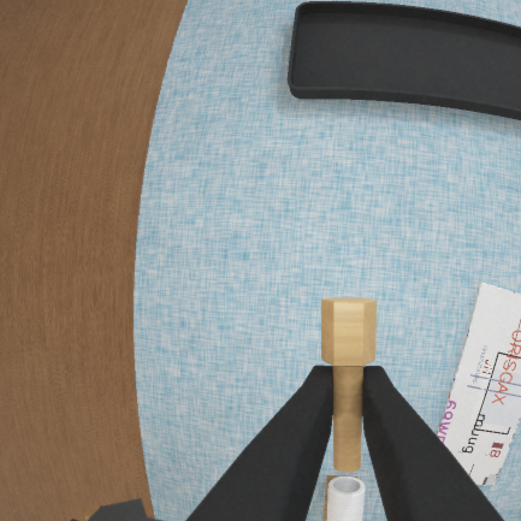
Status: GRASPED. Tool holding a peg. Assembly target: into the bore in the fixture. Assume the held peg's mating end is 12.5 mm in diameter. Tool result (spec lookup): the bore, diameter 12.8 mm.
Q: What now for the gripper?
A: Swing the peg's rear end 2.5° to the right, pivoting on its tip. Shift the peg 0.5 mm to the right and 2.7 mm further from the camera. Then push it straight in.
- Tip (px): (347, 465)
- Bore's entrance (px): (346, 485)
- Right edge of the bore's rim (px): (360, 486)
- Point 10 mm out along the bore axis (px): (348, 467)
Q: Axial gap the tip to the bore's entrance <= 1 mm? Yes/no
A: No
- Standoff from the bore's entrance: 12.8 mm
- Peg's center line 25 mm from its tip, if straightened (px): (350, 415)
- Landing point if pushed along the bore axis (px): (345, 488)
